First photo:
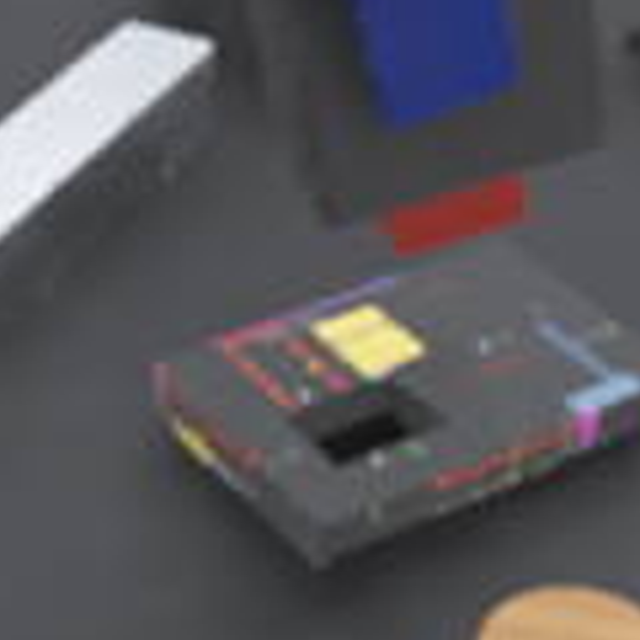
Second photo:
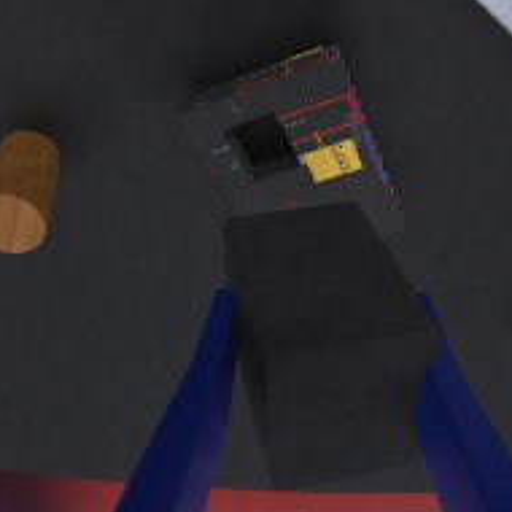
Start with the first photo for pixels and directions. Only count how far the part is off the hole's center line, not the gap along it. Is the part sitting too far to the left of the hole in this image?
No
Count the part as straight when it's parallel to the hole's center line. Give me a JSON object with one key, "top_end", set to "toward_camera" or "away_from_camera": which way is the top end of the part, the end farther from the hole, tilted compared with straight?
{"top_end": "away_from_camera"}
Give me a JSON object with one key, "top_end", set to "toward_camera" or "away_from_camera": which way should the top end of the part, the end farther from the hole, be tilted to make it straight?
{"top_end": "toward_camera"}
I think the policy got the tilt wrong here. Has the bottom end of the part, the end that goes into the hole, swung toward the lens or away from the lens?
toward
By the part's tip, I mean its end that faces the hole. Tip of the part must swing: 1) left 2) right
1
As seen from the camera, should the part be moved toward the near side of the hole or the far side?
near
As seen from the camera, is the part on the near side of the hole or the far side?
far
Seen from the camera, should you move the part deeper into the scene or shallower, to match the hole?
Shallower
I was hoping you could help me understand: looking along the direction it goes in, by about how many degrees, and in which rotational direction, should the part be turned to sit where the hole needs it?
22.3° counterclockwise
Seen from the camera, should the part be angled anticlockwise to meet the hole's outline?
Yes
